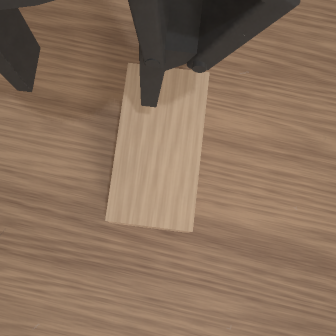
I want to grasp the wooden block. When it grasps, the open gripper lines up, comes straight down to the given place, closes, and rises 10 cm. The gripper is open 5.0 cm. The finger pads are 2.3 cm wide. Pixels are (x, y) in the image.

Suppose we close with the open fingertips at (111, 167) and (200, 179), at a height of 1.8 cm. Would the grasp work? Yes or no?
Yes
